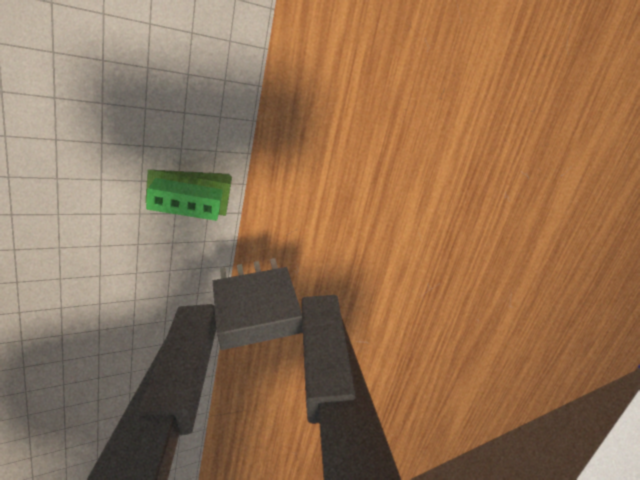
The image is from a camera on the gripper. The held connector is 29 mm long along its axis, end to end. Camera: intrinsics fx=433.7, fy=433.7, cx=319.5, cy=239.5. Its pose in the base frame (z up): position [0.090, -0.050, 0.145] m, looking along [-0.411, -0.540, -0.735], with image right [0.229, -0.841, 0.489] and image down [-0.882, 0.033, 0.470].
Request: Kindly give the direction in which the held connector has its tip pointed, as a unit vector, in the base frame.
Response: [0.09, -0.24, -0.97]
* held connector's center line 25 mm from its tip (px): [259, 322]
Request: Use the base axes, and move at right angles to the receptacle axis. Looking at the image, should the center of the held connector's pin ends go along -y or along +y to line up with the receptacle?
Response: +y
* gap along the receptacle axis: 1.80 cm
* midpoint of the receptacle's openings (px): [183, 205]
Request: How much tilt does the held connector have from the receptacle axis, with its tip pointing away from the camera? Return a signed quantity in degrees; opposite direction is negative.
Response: -4.8
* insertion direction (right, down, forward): [-0.12, -0.44, 0.89]
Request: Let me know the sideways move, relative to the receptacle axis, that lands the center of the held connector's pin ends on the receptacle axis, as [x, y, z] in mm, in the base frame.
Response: [8.3, 20.8, -8.9]
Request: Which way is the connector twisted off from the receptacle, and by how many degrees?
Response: Counterclockwise, 16.3°
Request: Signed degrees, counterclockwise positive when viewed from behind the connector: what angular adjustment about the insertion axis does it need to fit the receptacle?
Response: -16.3
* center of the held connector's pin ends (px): [248, 265]
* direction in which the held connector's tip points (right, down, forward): [-0.25, -0.54, 0.80]
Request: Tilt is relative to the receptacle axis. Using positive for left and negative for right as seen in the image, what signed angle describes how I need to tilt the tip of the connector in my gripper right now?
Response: -9.5°
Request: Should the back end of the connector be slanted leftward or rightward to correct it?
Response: It should be slanted leftward.
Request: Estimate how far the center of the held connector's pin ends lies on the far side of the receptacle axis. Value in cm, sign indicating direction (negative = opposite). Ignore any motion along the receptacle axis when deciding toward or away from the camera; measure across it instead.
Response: 0.69
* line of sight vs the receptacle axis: 23.9°
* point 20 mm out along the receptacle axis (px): [172, 231]
